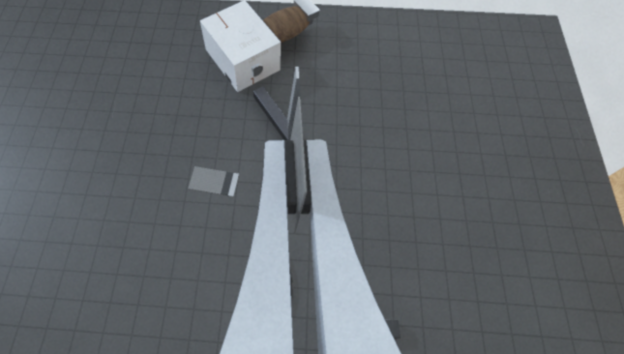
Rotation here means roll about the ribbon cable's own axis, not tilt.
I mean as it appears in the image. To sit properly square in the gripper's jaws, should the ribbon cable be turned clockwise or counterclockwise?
Counterclockwise

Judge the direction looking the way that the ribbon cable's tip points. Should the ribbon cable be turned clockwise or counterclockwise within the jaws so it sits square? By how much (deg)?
5° counterclockwise

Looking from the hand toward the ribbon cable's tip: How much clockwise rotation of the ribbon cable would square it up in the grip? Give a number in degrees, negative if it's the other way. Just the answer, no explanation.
-5

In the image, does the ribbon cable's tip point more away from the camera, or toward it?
Away

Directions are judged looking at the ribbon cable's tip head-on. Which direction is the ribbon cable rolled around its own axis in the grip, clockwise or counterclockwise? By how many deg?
5° counterclockwise
